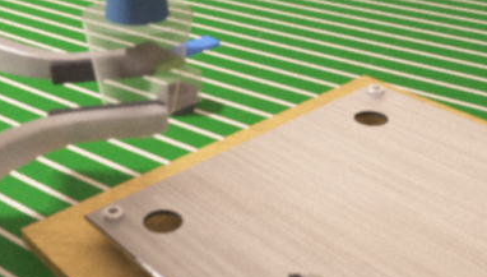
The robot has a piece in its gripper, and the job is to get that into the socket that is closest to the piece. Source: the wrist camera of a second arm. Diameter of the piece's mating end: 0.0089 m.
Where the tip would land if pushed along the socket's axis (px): (146,227)
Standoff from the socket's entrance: 27 mm
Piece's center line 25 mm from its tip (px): (137,22)

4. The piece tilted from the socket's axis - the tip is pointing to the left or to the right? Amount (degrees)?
Left, 2°

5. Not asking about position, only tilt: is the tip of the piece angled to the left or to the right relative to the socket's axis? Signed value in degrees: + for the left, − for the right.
2
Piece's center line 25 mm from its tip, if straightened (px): (132,21)

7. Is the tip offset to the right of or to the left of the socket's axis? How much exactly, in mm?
Left, 4 mm

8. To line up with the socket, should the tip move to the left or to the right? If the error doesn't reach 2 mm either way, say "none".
Right
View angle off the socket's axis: 53°
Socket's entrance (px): (162,221)

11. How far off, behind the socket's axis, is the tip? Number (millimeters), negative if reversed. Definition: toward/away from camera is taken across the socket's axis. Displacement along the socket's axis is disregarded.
-2
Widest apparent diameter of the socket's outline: 41 px
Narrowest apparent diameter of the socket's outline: 24 px
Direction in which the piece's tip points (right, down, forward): [0.03, 0.82, 0.57]
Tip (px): (140,129)
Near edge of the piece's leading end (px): (140,139)

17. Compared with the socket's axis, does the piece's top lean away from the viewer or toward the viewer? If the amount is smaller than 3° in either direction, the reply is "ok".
ok
